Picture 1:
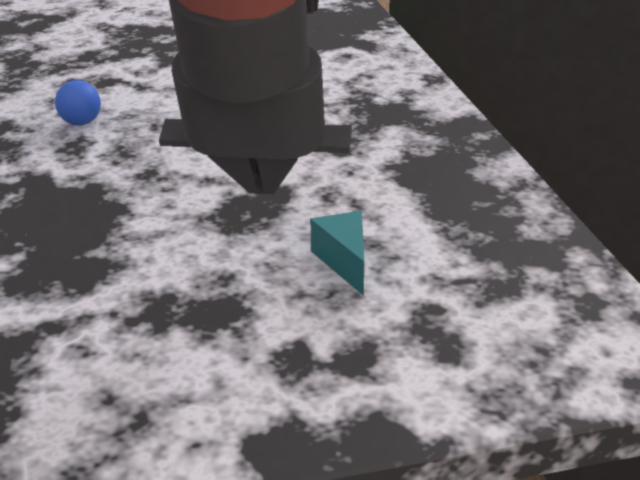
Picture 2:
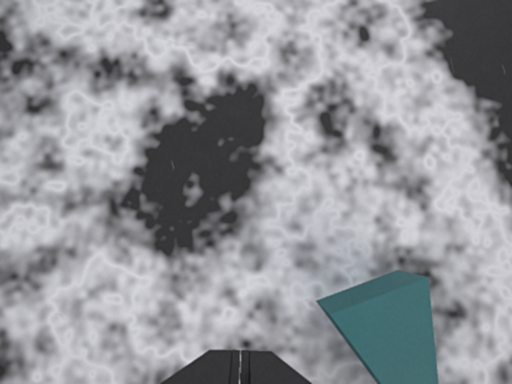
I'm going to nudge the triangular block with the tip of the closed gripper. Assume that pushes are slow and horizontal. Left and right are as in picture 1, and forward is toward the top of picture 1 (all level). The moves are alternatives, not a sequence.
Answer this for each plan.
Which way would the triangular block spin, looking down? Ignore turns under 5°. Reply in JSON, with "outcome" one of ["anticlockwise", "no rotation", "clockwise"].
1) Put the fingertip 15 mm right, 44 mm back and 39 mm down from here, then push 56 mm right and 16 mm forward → {"outcome": "anticlockwise"}
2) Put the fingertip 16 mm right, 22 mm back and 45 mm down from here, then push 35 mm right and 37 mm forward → {"outcome": "clockwise"}
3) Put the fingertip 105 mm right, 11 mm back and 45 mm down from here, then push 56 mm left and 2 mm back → {"outcome": "clockwise"}
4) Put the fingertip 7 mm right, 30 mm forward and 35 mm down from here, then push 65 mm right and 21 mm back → {"outcome": "clockwise"}
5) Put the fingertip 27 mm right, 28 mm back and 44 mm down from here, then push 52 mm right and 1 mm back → {"outcome": "anticlockwise"}
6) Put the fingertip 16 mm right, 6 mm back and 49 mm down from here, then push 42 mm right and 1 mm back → {"outcome": "clockwise"}
